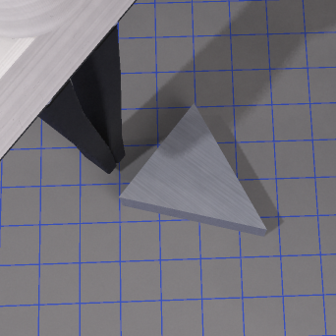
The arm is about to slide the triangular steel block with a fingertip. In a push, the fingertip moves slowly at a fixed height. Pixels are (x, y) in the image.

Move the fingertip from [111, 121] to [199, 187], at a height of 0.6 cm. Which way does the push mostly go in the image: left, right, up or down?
right

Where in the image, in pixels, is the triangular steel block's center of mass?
[193, 180]

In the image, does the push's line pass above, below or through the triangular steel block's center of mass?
Through it

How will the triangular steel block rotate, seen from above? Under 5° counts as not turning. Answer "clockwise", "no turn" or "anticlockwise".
no turn
